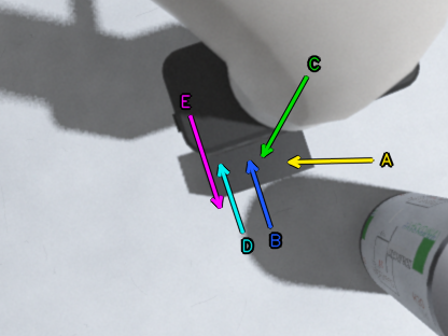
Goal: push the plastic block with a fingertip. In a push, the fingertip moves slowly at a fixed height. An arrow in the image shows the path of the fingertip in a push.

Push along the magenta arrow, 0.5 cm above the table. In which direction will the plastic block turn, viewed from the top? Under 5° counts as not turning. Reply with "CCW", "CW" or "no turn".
CCW
